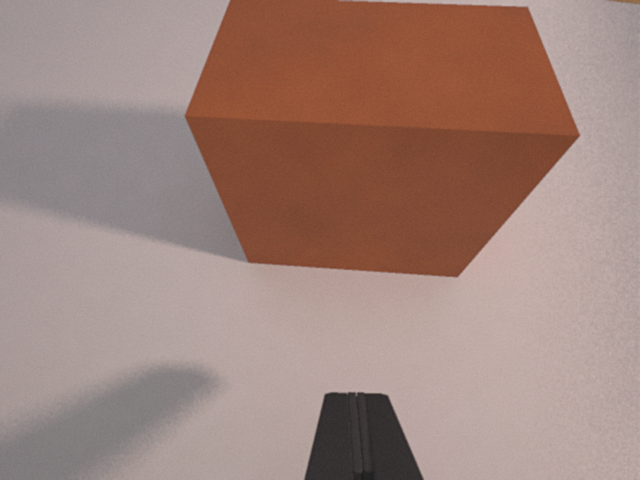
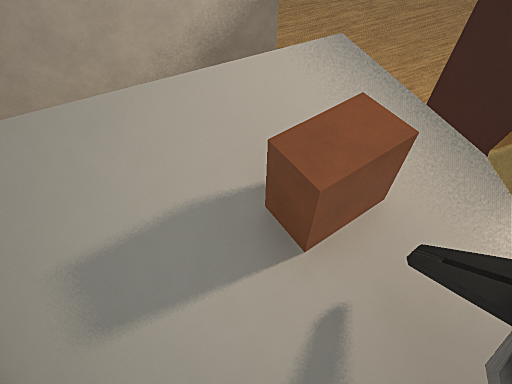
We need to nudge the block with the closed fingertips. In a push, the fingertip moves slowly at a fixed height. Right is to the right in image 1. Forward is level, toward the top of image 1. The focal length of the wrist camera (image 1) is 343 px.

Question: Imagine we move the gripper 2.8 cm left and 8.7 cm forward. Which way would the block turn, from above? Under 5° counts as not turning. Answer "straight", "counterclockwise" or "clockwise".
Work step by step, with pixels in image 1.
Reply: The push goes from [355, 399] to [281, 179].
In image 1, it goes mostly up.
The center of mass is at [362, 158]. Projected to the push's height, it's at [360, 169].
The push's line passes left of the center of mass.
Pushing up, left of the center of mass, turns it clockwise.
Answer: clockwise
